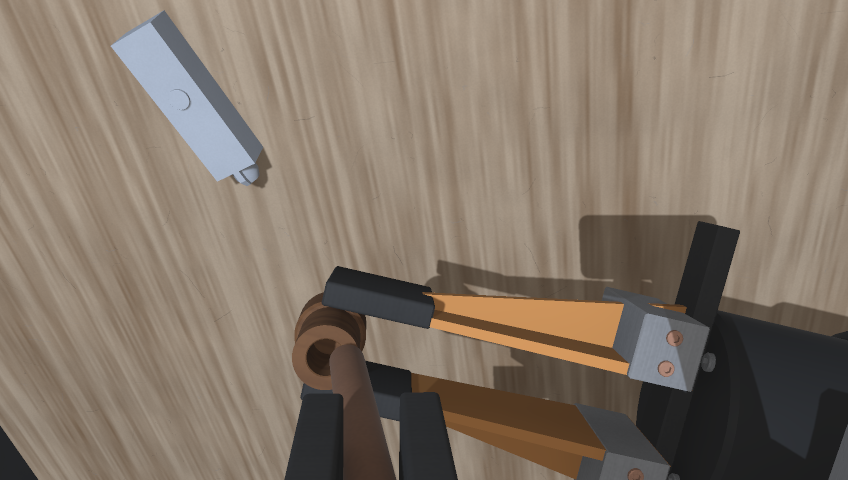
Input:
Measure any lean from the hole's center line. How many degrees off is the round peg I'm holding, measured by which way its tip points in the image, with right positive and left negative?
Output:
-6°
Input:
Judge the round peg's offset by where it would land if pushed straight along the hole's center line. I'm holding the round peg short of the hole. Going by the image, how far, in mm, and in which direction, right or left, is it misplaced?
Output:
5 mm, right
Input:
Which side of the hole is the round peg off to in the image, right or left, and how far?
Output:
Right, 5 mm
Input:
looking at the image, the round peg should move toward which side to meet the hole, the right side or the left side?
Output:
the left side
